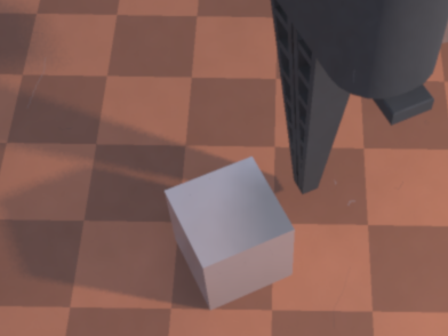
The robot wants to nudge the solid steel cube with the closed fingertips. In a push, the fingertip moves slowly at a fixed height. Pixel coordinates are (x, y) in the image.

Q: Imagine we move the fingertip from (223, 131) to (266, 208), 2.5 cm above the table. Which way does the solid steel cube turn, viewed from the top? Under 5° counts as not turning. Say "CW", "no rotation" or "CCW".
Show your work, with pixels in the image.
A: In the image, it goes mostly down.
The center of mass is at (230, 234).
The push's line passes right of the center of mass.
Pushing down, right of the center of mass, turns it clockwise.
Answer: CW
